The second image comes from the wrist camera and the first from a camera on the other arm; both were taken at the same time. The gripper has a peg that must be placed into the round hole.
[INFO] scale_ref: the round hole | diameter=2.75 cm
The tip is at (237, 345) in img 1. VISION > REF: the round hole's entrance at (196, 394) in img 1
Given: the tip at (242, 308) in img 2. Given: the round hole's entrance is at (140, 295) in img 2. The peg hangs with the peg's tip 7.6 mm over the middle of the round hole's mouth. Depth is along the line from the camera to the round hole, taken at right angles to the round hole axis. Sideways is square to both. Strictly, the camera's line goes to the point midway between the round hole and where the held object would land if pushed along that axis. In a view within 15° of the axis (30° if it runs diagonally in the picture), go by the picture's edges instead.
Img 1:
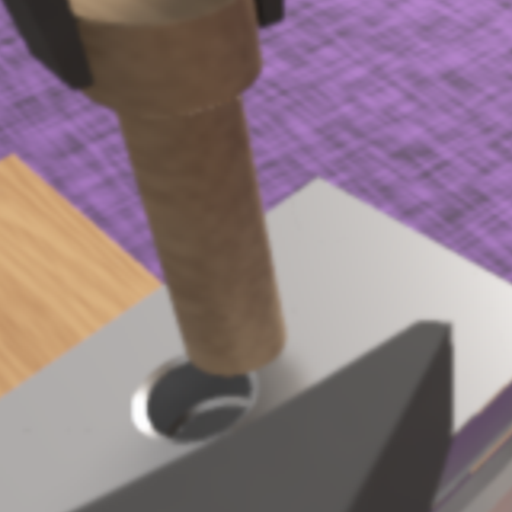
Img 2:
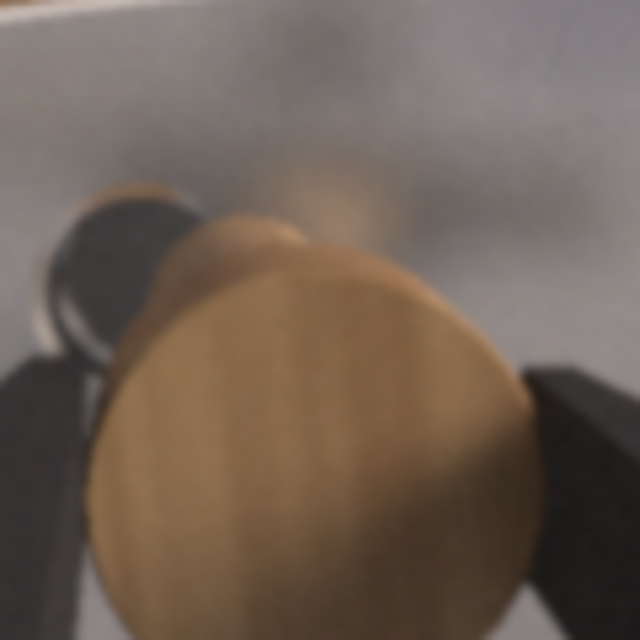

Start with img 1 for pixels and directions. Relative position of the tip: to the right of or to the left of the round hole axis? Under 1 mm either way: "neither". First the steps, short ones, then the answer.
Tip at (237, 345), round hole at (196, 394)
Gap along the axis ≈ 7.6 mm
Pushed straight in, it lands at (245, 365)
Its miss has a component of 56.8 px to the right
Scale that way ≈ 4.02 px/mm
Offset = 56.8 / 4.02 = 14.1 mm
=> right
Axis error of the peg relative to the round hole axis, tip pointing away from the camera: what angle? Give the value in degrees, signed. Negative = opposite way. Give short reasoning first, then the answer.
If it were straight, the peg would be seen about 45° from end-on
It's seen about 47° from end-on
Its tail end leans 47 - 45 = 2° further from the camera, so its tip points nearer to the camera
=> -2
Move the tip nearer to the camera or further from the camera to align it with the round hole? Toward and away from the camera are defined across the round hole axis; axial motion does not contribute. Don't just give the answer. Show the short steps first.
Tip at (237, 345), round hole at (196, 394)
Gap along the axis ≈ 7.6 mm
Pushed straight in, it lands at (245, 365)
Its miss has a component of 10.1 px further from the camera
Scale that way ≈ 2.8 px/mm
Offset = 10.1 / 2.8 = 3.6 mm
=> nearer
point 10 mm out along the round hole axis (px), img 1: (184, 369)
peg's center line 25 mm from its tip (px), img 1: (219, 270)
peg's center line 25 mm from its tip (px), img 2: (255, 341)
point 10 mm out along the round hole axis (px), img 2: (132, 305)
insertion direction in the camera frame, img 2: [0.10, -0.24, 0.97]
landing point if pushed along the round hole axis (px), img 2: (245, 300)
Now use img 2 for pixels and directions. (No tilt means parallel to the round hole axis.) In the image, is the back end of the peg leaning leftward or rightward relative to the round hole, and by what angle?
Rightward, 6°
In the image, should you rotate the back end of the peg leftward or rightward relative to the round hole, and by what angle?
Leftward, 6°
